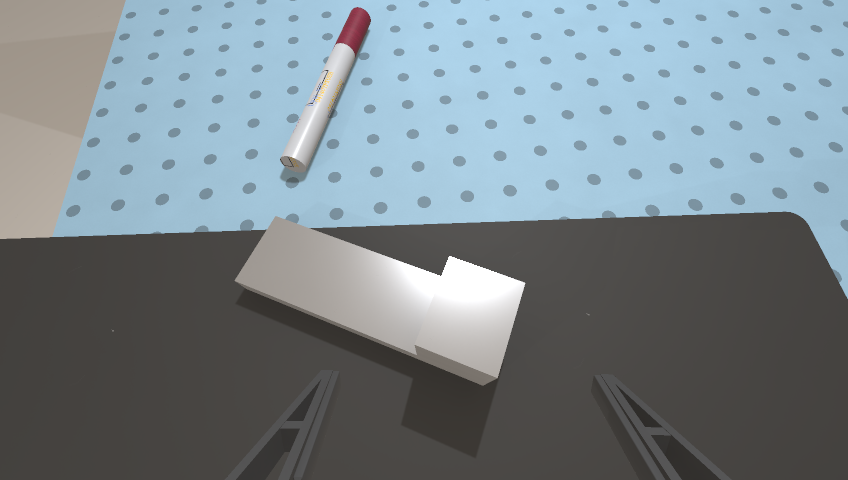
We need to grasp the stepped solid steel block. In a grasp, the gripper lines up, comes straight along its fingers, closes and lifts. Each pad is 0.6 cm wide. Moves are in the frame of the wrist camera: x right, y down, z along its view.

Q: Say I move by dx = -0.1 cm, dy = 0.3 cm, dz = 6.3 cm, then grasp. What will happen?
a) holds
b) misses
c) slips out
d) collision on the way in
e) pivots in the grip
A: e

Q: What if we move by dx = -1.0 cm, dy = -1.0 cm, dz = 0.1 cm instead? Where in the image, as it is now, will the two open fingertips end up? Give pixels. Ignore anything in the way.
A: (309, 343) and (557, 347)

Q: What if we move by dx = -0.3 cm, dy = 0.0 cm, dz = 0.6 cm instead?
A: (335, 371) and (573, 375)

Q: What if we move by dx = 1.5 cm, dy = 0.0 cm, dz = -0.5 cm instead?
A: (389, 385) and (654, 389)

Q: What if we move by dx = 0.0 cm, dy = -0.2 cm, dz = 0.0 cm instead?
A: (340, 370) and (591, 374)

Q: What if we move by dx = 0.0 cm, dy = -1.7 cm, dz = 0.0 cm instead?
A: (340, 321) and (591, 324)

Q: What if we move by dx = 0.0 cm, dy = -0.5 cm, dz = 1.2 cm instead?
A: (349, 349) and (574, 352)

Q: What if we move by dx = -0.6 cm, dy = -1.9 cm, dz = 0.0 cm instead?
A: (321, 314) and (571, 316)

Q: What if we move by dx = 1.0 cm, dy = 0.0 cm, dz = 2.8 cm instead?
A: (384, 350) and (583, 352)
